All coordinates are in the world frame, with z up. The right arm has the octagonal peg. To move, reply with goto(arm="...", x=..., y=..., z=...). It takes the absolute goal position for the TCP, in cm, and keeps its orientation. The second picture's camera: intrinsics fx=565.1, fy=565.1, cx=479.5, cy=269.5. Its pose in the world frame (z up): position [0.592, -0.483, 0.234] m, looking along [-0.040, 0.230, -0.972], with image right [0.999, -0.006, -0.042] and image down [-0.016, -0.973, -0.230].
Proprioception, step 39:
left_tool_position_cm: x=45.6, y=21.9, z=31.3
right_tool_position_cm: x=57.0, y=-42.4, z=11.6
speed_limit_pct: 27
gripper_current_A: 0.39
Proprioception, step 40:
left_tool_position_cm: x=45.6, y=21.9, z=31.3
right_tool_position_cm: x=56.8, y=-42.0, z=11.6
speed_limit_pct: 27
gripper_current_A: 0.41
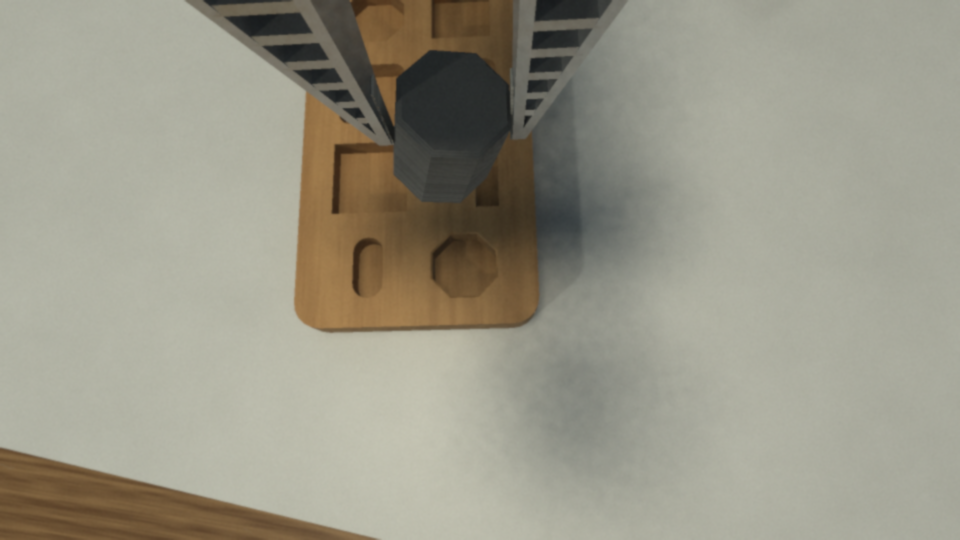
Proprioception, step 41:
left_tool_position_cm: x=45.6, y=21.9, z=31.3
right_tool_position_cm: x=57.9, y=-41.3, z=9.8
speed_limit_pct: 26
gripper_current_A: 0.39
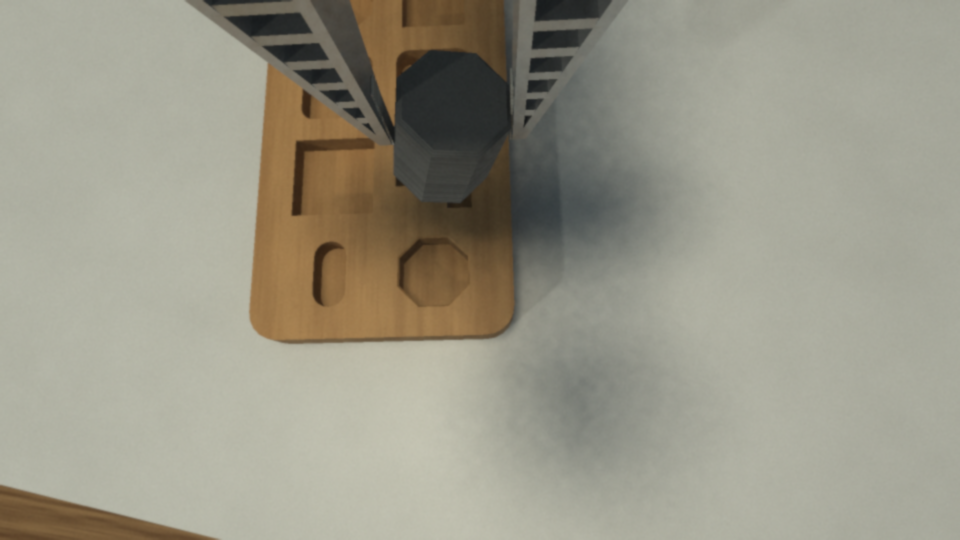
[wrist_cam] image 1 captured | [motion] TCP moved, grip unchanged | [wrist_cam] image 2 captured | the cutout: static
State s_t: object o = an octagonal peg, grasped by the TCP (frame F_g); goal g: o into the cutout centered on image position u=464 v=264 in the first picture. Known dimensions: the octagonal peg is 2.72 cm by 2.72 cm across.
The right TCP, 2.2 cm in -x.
goto(arm="right", x=55.7, y=-41.3, z=9.8)
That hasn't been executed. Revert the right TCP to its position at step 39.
goto(arm="right", x=57.0, y=-42.4, z=11.6)
